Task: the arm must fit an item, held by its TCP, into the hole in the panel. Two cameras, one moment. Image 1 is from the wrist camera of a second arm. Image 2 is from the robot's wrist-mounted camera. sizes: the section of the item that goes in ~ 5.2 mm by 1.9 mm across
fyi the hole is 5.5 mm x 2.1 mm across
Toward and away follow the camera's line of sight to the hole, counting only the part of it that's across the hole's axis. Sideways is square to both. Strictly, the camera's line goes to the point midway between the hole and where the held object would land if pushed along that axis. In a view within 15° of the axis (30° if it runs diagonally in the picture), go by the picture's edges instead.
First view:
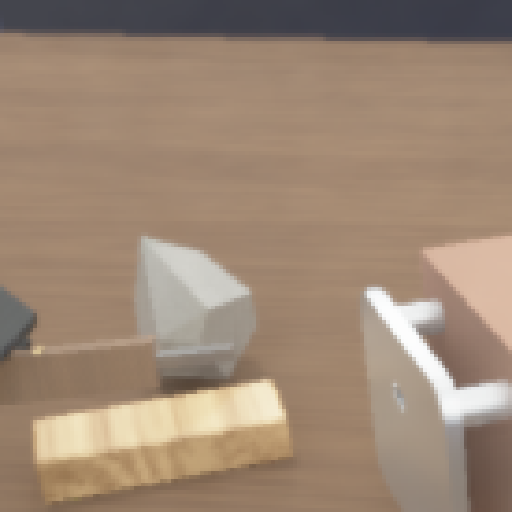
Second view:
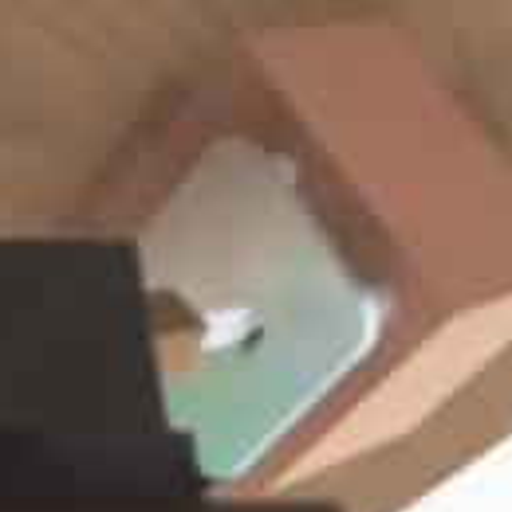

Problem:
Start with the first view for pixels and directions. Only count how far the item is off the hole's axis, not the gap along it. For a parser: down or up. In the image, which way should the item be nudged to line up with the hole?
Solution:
down
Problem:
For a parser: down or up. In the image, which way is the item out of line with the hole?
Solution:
up
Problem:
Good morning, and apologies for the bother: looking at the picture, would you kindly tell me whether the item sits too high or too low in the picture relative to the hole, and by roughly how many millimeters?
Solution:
Too high, by 10.7 mm
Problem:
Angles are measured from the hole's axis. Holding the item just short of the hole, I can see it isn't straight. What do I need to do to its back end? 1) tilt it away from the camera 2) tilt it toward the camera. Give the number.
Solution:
2
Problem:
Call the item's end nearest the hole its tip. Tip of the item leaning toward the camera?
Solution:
Yes
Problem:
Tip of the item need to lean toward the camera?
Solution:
No
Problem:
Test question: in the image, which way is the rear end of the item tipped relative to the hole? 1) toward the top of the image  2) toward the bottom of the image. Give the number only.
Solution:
1
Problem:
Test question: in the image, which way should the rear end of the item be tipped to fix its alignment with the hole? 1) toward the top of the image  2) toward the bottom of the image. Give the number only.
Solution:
2
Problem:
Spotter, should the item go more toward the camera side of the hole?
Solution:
Yes
